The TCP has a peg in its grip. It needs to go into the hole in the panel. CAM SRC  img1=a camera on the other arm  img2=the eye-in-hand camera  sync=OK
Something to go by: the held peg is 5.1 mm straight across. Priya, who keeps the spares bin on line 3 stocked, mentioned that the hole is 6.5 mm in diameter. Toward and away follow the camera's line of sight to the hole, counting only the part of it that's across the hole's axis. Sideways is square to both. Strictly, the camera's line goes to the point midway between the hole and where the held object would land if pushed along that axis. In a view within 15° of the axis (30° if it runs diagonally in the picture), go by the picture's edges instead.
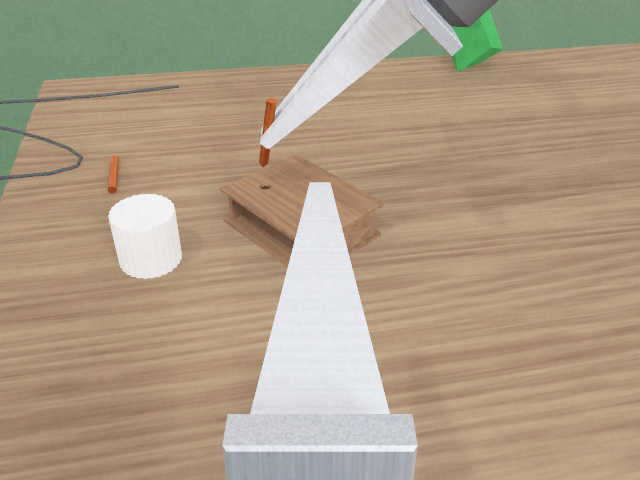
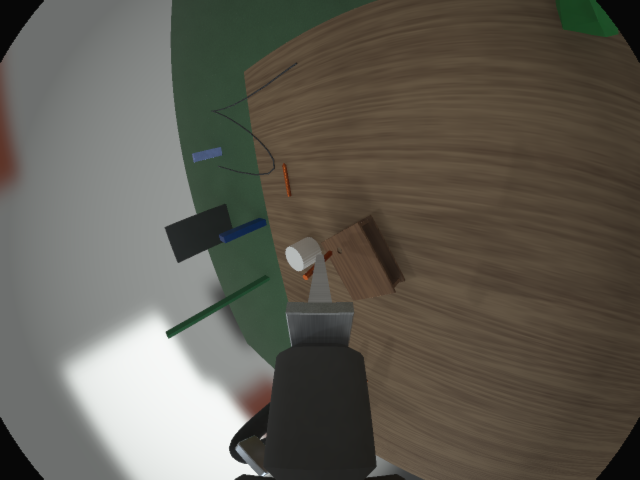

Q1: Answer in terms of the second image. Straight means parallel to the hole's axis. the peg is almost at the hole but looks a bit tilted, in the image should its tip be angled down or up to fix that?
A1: its tip should be angled down.
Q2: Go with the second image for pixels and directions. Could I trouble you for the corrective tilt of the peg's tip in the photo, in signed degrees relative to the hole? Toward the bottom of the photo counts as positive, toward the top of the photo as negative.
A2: +9°
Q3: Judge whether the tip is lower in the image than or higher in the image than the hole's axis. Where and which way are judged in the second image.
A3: higher
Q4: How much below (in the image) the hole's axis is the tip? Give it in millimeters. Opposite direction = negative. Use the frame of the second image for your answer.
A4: -3
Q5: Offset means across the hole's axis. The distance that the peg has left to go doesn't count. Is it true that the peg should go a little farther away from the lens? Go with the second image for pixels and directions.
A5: Yes
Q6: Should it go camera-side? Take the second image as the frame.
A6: No.
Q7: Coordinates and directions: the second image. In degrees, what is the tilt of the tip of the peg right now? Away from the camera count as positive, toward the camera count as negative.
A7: +3°
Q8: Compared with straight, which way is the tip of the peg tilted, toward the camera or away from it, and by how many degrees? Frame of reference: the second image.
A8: Away from the camera, 3°
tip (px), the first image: (263, 166)
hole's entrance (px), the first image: (265, 186)
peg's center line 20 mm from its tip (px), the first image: (267, 135)
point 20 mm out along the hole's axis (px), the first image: (263, 153)
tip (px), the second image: (331, 251)
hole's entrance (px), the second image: (339, 250)
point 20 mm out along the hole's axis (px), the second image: (325, 259)
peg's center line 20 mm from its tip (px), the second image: (319, 263)
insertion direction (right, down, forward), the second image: [0.68, -0.38, 0.63]
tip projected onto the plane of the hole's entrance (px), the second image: (338, 246)
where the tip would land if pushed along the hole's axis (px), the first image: (263, 182)
